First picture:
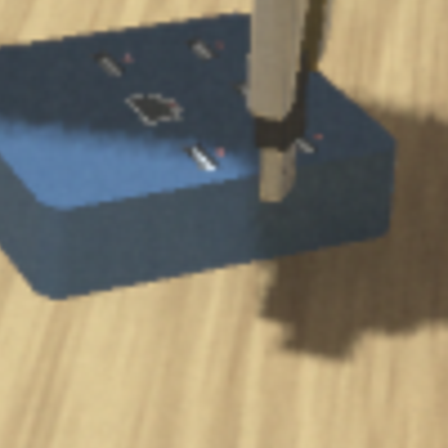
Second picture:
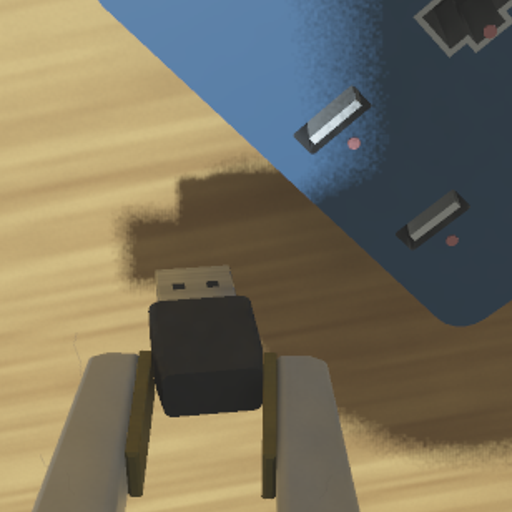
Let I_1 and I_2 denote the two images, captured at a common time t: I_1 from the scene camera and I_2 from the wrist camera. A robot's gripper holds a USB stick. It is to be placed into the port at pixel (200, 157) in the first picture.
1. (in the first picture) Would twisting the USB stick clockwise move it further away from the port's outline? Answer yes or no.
Yes
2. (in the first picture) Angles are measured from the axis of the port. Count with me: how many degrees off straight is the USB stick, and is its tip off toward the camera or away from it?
7 degrees, toward the camera.
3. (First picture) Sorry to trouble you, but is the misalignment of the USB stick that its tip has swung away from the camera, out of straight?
No
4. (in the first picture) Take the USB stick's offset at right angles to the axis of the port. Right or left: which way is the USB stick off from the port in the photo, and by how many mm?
Right, 17.7 mm
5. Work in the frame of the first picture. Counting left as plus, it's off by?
-17.7 mm
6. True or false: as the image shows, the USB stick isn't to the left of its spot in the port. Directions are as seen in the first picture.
True
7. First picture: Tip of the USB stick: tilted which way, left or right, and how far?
2° to the right
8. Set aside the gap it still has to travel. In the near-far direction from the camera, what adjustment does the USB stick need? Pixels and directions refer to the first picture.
Move it farther from the camera.
